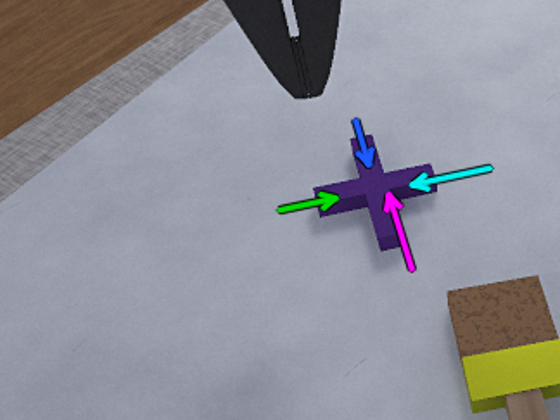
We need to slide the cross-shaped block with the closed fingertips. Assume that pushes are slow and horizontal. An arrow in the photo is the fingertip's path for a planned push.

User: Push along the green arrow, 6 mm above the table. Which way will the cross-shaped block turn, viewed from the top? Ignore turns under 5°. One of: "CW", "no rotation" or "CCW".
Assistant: no rotation
